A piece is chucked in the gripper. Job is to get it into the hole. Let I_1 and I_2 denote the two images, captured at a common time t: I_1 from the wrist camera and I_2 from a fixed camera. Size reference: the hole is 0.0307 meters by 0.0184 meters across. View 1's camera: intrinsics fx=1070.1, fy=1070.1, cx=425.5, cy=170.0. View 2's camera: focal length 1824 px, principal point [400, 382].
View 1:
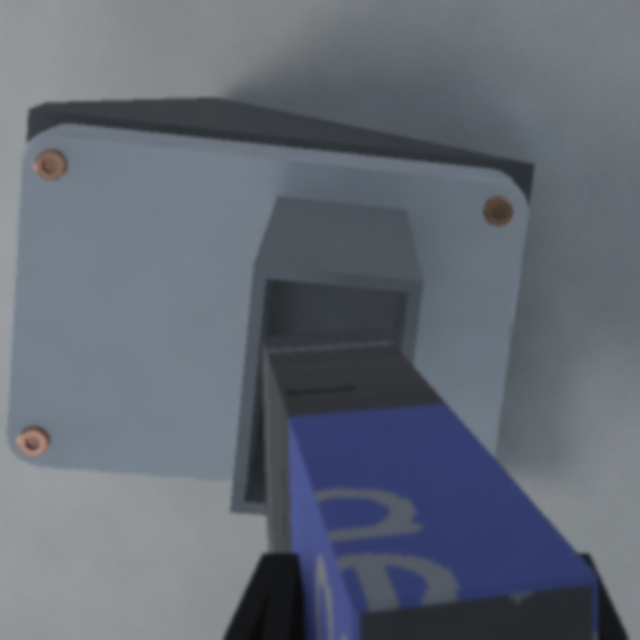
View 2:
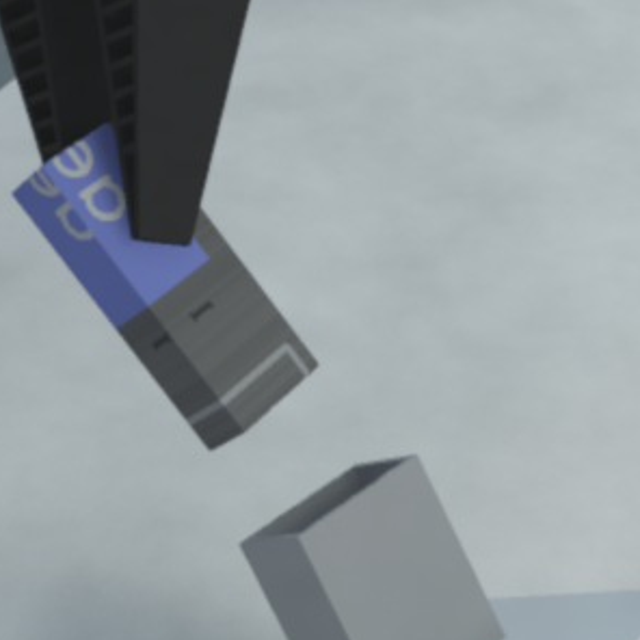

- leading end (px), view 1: [324, 446]
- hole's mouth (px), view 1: [325, 398]
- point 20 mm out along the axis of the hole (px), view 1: [320, 467]
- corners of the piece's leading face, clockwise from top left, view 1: [260, 335], [380, 328], [385, 552], [267, 565]
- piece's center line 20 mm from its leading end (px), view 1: [352, 514]
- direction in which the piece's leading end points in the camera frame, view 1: [-0.22, -0.06, 0.97]
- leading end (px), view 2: [265, 408]
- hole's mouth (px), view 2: [328, 498]
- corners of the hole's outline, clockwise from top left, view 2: [249, 538], [354, 467], [406, 458], [299, 532]
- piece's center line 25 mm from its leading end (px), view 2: [189, 308]
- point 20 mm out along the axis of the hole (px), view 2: [284, 411]
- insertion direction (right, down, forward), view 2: [0.43, 0.89, 0.18]
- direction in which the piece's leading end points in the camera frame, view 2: [0.59, 0.79, 0.14]
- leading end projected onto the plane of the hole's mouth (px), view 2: [315, 507]
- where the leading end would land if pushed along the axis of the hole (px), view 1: [328, 371]
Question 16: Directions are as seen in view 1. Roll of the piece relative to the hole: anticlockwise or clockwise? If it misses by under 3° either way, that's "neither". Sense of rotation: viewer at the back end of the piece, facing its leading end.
anticlockwise
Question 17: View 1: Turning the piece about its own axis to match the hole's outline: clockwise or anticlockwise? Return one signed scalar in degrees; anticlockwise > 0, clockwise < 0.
-7
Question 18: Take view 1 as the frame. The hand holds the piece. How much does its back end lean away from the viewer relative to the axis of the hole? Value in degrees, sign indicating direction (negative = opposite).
-7
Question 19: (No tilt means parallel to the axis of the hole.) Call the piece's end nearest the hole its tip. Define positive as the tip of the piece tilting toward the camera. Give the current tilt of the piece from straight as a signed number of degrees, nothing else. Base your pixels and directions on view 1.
-7
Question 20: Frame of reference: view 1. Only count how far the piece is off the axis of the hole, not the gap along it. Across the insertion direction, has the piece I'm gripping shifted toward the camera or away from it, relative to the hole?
It has shifted toward the camera.
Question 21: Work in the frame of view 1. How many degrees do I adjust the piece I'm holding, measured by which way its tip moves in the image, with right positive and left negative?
8°
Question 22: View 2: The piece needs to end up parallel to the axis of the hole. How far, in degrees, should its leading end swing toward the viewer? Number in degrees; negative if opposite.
-3
